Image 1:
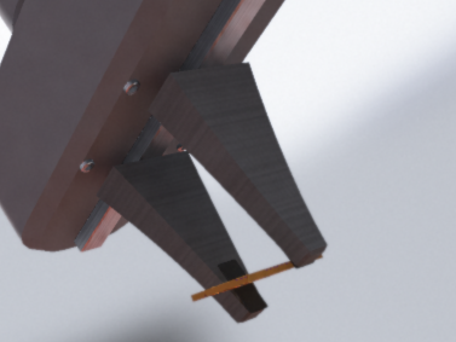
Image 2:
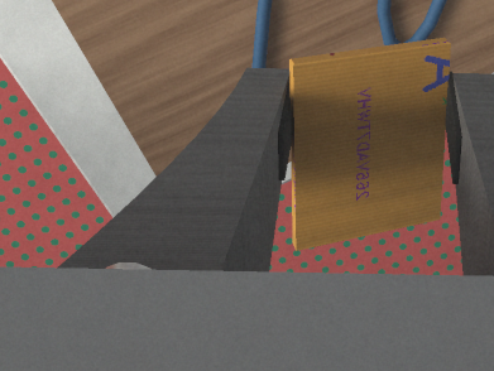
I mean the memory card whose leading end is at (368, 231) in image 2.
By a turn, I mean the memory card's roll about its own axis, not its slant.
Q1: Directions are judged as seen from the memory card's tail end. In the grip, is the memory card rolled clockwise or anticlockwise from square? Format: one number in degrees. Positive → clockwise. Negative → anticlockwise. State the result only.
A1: -20

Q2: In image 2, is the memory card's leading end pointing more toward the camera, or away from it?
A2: away

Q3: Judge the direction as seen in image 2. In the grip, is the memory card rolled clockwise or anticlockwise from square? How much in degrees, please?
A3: 20 degrees anticlockwise

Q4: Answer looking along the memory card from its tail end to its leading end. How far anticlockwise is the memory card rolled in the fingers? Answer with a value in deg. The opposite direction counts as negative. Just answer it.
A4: 20

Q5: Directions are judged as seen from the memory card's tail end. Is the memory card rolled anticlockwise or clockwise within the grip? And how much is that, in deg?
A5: 20 degrees anticlockwise
